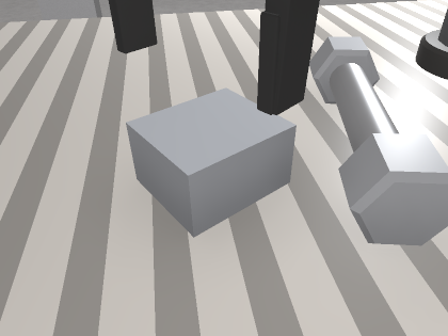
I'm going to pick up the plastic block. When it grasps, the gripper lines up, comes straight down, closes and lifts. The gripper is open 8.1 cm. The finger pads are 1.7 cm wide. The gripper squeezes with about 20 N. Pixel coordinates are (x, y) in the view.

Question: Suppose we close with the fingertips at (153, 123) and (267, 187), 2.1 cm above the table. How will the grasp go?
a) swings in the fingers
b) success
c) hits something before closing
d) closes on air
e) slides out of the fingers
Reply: b
